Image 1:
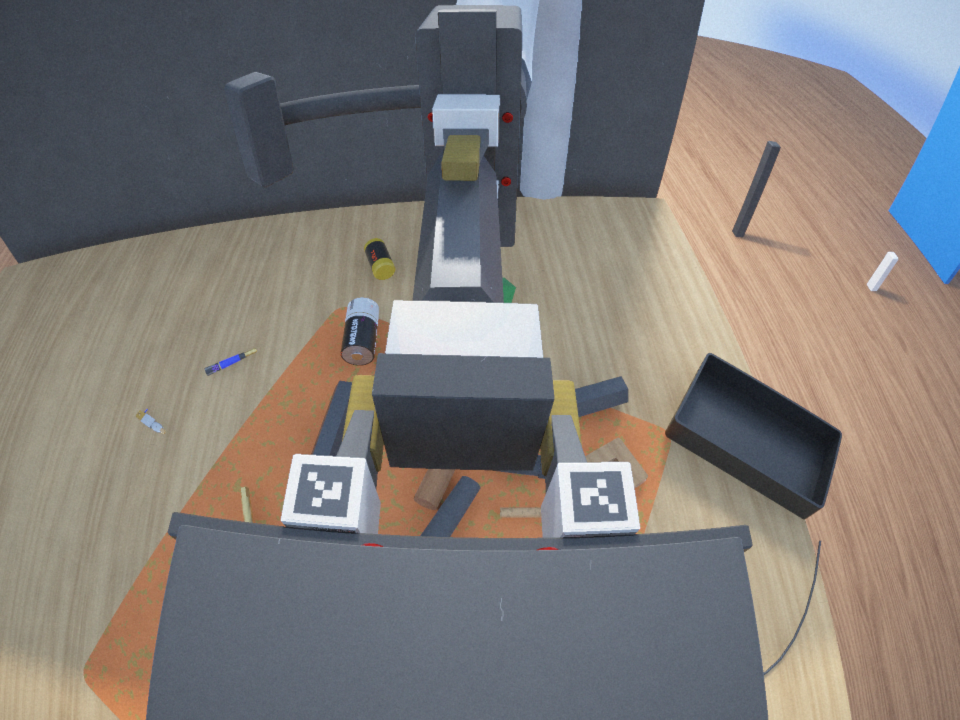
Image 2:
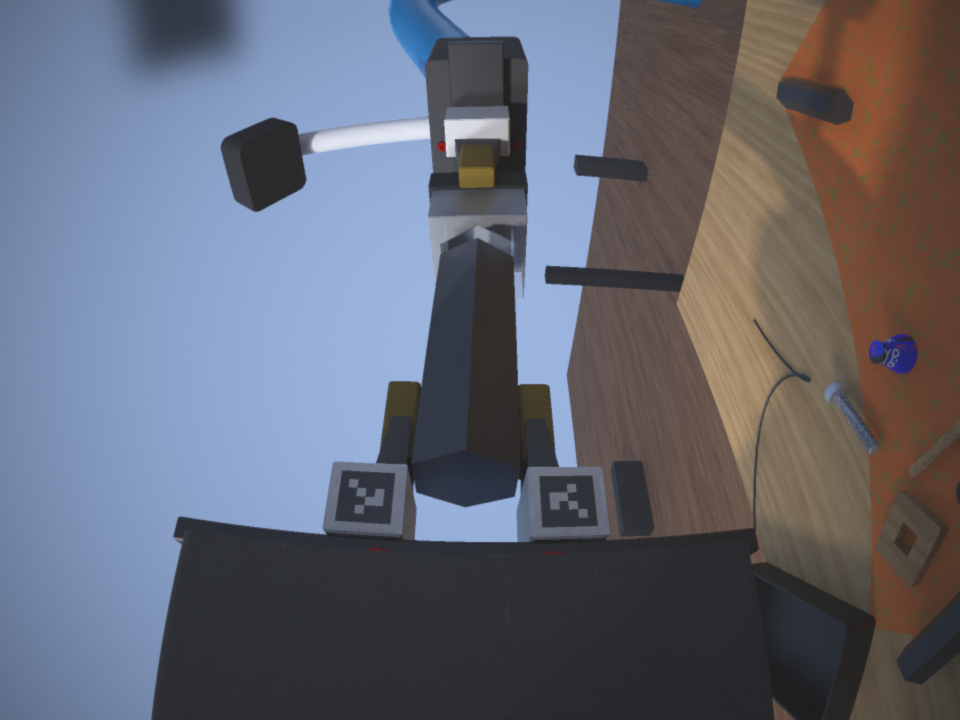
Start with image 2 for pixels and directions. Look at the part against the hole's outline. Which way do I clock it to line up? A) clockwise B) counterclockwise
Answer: B
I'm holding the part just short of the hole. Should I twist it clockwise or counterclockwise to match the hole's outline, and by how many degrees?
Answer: Counterclockwise, 3 degrees.
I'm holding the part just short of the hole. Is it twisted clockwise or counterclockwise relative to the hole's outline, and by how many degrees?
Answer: Clockwise, 3 degrees.
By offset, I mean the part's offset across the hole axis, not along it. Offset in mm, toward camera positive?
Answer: 2 mm
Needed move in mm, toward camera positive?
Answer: -2 mm
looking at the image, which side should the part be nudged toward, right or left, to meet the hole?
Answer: right
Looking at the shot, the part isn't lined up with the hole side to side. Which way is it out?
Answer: Left
